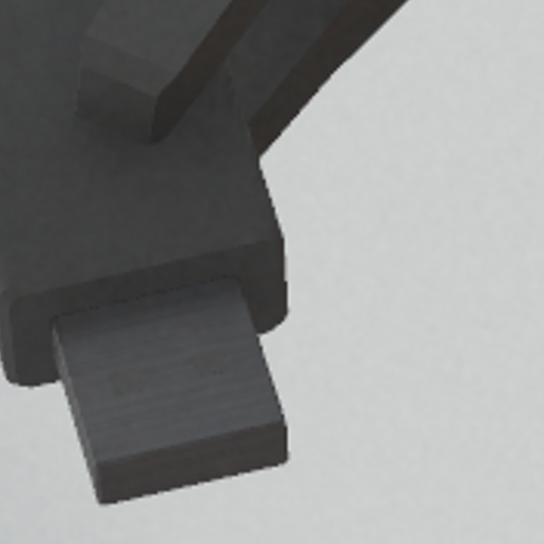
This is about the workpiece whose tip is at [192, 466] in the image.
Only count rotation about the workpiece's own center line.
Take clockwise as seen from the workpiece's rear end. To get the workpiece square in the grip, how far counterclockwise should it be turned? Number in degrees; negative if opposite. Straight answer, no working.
10
